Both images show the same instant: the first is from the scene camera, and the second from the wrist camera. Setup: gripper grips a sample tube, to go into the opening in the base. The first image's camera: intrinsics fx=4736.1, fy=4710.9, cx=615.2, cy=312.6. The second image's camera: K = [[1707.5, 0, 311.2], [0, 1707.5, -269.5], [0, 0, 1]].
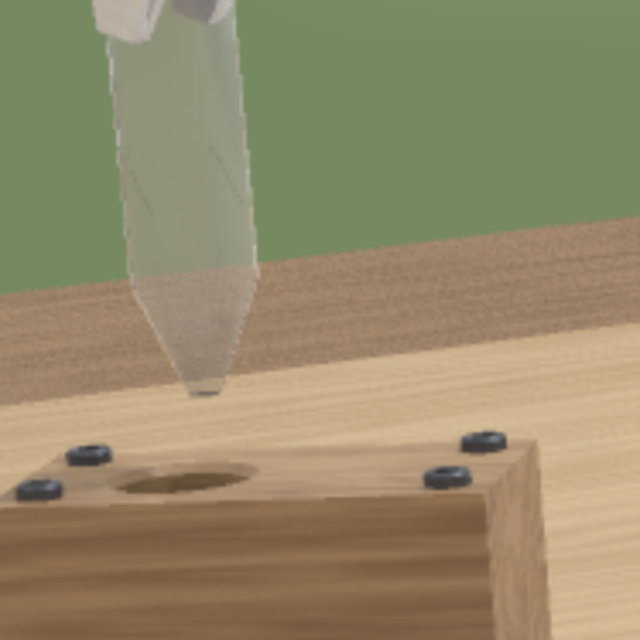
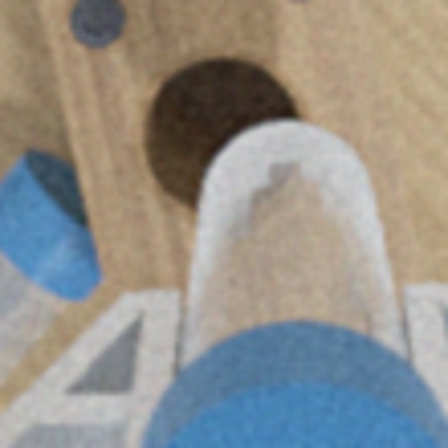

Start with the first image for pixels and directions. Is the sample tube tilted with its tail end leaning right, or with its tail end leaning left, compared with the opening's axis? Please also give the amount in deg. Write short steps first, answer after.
Leading end at (205,394)
30 mm back along its center line: (182,148)
If it were straight, that would be at (184,148)
The difference has a component of 2.0 px left
At about 8.4 px/mm, that's 2.0 / 8.4 = 0.2 mm
Its tail end leans asin(0.2 / 30) = 0° that way
Final answer: 0°

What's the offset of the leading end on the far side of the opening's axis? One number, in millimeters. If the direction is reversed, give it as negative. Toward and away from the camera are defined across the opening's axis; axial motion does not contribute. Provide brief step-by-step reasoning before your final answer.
The first image: leading end at (205,394), opening at (181,477)
The second image: leading end at (286,168), opening at (222,138)
Let g be the gap along the axis, d the offset away from the first image's camera, and s the offset to the right in the first image
s ≈ 3.7 mm
In the first image it looks 9.8 mm out along the axis: 0.98 g + 0.19 d = 9.8
In the second image it looks 6.5 mm across the axis (right is positive): 0.8 d + 0.6 s = 6.5
Solving: g = 9.0 mm, d = 5.3 mm
Final answer: +5.3

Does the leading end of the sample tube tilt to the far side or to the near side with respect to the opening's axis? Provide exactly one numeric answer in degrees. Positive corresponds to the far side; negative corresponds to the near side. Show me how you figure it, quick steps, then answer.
If it were straight, the sample tube would be seen about 80° from end-on
It's seen about 81° from end-on
Its tail end leans 81 - 80 = 1° to the far side, so its leading end points to the near side
Final answer: -1

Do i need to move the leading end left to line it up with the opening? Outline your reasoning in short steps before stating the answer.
Leading end at (205,394), opening at (181,477)
Gap along the axis ≈ 9.0 mm
Pushed straight in, it lands at (211,466)
Its miss has a component of 30.5 px right
Scale that way ≈ 8.35 px/mm
Offset = 30.5 / 8.35 = 3.7 mm
Final answer: yes
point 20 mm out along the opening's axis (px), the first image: (167,313)
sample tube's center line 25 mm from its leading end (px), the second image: (289,248)
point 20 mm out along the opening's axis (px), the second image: (214,196)
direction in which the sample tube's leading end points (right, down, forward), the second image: [-0.02, -0.01, 1.00]
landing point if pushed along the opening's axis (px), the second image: (286,144)
